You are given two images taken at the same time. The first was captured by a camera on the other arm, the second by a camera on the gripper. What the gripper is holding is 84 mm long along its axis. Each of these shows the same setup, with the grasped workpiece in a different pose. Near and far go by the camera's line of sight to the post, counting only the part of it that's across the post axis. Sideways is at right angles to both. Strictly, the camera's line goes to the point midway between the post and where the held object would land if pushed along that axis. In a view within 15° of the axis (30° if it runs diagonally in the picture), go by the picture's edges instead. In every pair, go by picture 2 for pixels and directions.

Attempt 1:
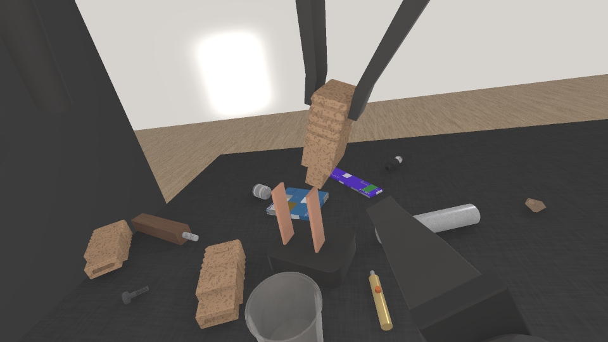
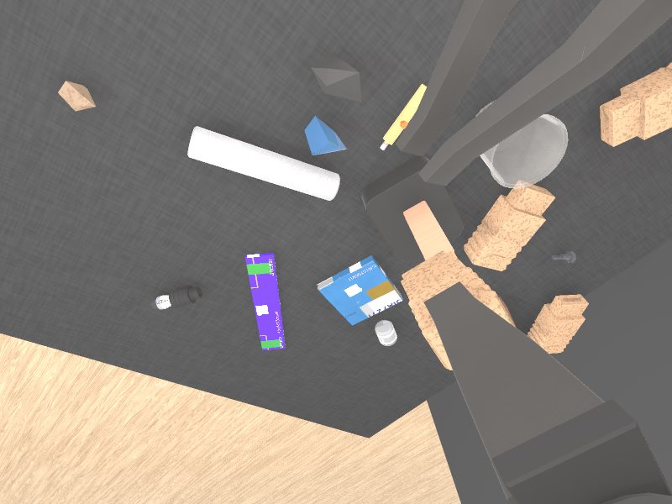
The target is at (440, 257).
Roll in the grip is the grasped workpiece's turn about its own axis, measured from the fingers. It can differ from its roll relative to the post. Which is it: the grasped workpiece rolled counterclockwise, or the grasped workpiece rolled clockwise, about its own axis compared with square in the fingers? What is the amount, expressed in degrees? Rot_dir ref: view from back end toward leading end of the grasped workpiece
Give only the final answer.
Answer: 0.0°
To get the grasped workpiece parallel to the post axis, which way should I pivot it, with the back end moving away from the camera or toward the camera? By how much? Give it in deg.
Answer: Away, 20.9°
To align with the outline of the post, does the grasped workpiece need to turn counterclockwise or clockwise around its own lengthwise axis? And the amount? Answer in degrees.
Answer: 0.0°
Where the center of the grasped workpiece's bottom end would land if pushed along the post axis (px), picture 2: (422, 261)
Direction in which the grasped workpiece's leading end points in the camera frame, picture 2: [-0.03, -0.31, 0.95]

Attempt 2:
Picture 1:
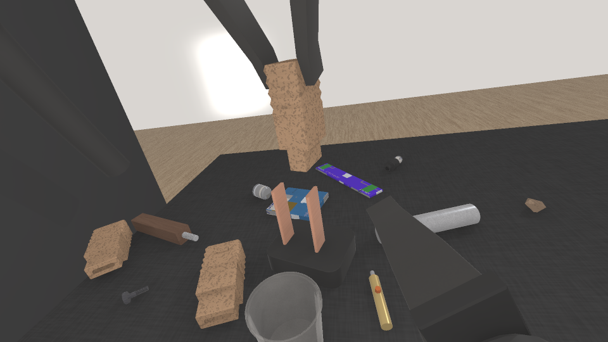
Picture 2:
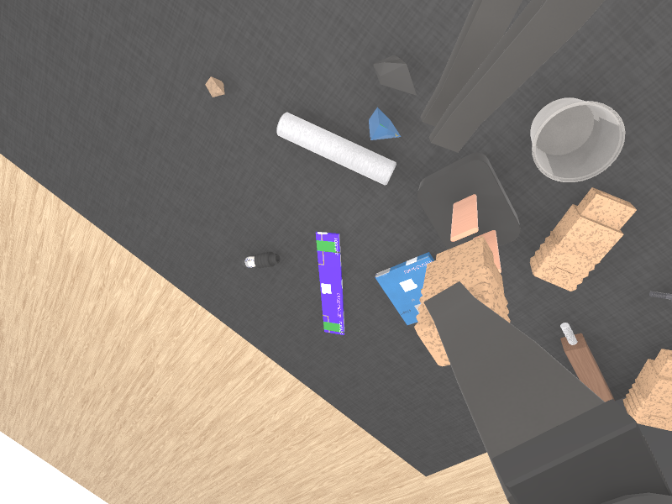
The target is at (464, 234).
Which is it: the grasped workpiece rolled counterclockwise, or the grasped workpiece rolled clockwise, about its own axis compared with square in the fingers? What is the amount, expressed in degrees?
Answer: Counterclockwise, 0.2°
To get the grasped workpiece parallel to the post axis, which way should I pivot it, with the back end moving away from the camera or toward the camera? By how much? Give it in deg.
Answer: Away, 0.3°
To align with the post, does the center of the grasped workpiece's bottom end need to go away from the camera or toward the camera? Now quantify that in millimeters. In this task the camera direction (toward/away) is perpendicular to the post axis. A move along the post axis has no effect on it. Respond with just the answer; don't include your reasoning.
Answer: Away, 0.1 mm
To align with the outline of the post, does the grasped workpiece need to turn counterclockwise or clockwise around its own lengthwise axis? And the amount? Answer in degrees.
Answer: 0.0°
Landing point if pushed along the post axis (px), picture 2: (464, 234)
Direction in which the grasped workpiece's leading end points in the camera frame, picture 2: [0.29, -0.48, 0.83]

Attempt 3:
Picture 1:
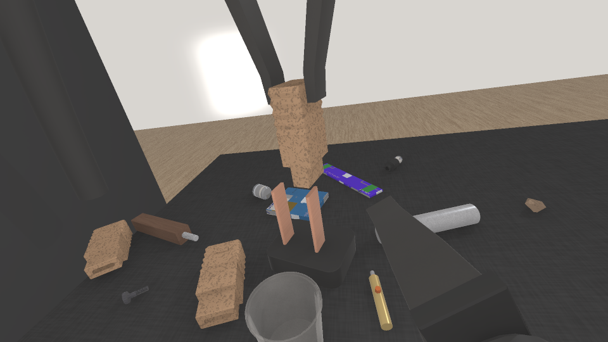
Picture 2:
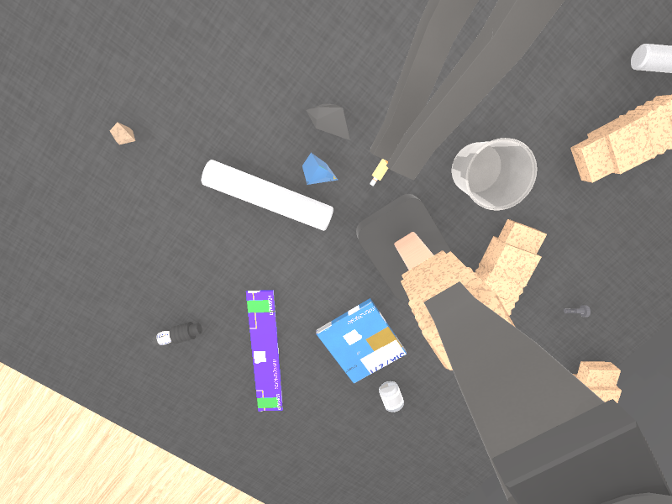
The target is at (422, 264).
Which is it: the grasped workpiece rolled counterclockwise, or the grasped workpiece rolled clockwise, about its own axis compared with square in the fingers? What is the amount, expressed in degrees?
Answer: 0.0°
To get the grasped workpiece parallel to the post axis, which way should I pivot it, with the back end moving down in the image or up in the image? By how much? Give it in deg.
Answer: 0.0°
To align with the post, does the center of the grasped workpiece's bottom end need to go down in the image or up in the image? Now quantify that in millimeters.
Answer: 0.0 mm
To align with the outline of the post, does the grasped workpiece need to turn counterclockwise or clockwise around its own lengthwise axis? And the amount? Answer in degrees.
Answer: 0.0°
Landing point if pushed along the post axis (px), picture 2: (422, 264)
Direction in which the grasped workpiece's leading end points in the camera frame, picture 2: [-0.03, -0.31, 0.95]

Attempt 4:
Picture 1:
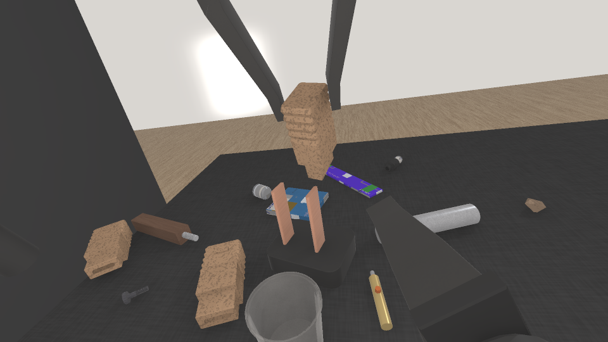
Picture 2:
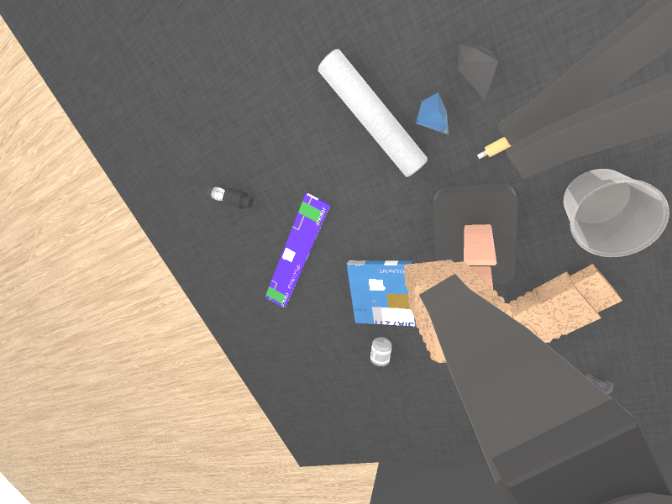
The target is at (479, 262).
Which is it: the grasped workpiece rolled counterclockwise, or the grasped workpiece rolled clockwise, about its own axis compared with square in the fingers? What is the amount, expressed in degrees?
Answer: Clockwise, 27.1°
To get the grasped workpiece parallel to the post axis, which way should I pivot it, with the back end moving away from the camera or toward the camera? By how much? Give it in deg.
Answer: Away, 7.2°
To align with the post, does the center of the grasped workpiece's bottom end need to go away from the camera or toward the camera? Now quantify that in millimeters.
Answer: Toward, 6.1 mm
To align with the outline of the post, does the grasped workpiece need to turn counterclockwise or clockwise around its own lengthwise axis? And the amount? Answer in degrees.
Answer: Counterclockwise, 1.6°
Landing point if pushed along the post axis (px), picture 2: (429, 267)
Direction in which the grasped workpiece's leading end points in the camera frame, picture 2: [-0.03, -0.31, 0.95]
